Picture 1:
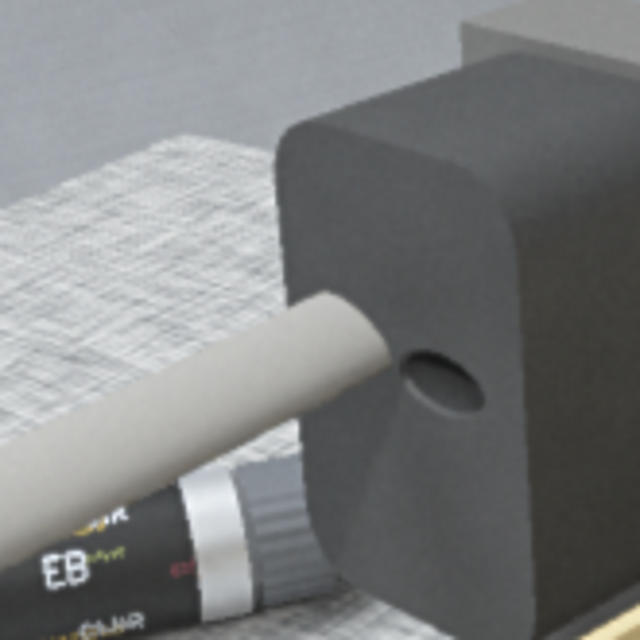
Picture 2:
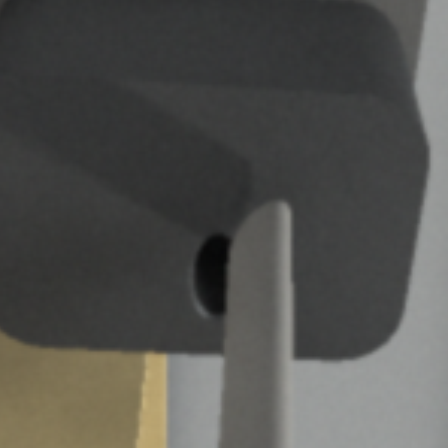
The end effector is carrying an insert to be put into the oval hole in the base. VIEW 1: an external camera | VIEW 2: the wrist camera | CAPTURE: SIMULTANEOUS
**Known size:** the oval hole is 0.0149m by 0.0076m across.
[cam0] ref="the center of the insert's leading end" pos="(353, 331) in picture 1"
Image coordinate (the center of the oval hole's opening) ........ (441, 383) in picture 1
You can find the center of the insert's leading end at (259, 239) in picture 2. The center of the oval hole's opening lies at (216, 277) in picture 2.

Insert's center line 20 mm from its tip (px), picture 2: (257, 319)
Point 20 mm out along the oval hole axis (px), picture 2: (214, 350)
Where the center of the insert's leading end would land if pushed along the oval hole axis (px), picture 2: (259, 221)
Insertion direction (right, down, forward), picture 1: [0.70, -0.31, 0.64]

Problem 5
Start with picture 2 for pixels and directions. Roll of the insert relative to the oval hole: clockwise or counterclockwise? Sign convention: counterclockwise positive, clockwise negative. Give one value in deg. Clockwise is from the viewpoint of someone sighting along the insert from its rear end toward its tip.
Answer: -26

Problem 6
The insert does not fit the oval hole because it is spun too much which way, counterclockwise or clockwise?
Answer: clockwise
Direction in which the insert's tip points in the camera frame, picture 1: [0.66, -0.34, 0.67]

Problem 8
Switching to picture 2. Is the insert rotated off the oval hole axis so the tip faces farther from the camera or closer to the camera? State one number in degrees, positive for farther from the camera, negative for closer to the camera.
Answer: -3

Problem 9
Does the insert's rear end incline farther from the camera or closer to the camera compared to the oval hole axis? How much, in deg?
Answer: 3° farther
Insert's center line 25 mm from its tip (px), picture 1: (204, 405)

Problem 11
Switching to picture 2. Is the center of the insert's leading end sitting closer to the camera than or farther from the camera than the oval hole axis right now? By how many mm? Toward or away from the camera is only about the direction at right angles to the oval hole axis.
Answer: 10 mm closer

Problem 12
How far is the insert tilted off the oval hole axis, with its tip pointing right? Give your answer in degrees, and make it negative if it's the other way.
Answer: 1

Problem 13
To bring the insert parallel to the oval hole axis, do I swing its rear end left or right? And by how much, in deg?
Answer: 1° right
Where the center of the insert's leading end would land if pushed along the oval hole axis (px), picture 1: (384, 318)
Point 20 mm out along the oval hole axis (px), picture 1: (321, 439)

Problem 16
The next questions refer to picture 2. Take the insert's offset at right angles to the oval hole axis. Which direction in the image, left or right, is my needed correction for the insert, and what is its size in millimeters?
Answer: Left, 7 mm

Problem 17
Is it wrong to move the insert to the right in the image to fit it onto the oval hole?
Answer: Yes
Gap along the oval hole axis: 5 mm
